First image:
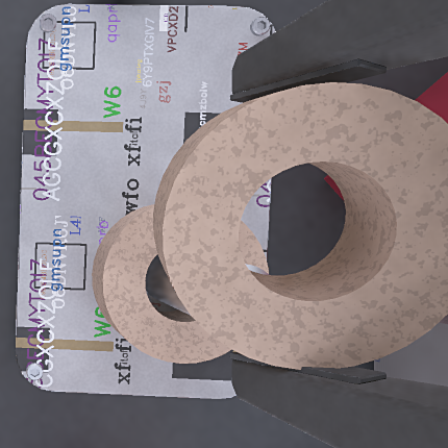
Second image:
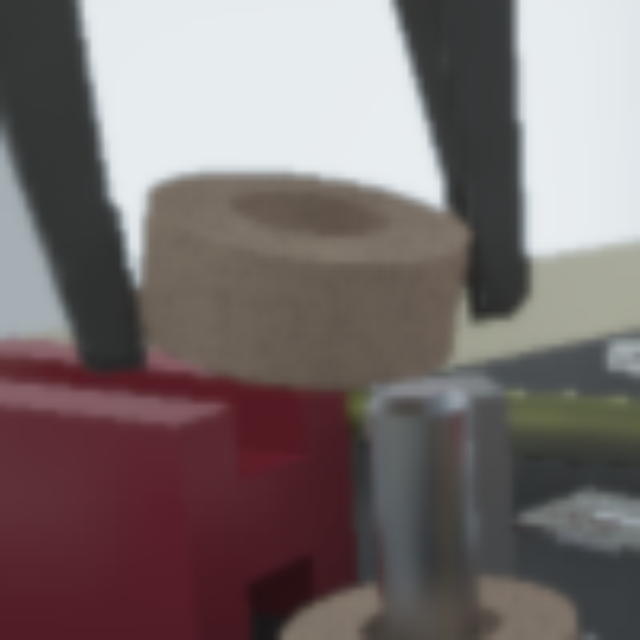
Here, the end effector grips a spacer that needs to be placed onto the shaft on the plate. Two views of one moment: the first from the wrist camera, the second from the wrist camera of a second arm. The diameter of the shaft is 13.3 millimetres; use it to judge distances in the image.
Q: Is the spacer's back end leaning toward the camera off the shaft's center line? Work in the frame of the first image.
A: yes

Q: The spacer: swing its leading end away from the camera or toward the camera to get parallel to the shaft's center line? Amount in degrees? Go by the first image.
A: toward, 9.3 degrees

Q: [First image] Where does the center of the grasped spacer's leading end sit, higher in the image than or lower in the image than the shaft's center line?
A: higher

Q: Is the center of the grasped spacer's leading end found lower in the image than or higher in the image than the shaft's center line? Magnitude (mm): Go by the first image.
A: higher, 14.9 mm

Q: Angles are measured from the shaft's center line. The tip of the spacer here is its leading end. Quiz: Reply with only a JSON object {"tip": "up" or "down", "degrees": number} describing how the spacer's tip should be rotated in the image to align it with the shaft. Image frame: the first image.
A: {"tip": "down", "degrees": 9.3}

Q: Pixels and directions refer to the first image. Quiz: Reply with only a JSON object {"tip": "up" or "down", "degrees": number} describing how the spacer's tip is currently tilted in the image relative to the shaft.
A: {"tip": "up", "degrees": 9.3}

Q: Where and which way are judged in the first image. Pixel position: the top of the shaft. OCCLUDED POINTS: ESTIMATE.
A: (247, 301)

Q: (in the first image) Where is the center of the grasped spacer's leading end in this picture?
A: (279, 218)

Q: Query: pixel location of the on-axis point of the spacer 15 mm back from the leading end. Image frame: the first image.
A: (313, 232)

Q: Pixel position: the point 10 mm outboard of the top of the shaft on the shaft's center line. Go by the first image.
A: (275, 310)

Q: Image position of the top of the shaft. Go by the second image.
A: (418, 389)

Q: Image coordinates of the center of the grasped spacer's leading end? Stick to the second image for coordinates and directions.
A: (297, 331)

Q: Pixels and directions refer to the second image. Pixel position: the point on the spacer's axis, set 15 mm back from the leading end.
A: (310, 218)

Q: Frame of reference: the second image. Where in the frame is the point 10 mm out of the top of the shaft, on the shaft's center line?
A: (414, 314)

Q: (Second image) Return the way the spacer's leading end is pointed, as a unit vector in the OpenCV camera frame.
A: [-0.18, 0.93, 0.31]

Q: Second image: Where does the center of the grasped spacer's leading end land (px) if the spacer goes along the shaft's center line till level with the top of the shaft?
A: (302, 400)

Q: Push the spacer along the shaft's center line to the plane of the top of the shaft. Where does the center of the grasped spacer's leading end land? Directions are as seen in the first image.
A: (253, 219)
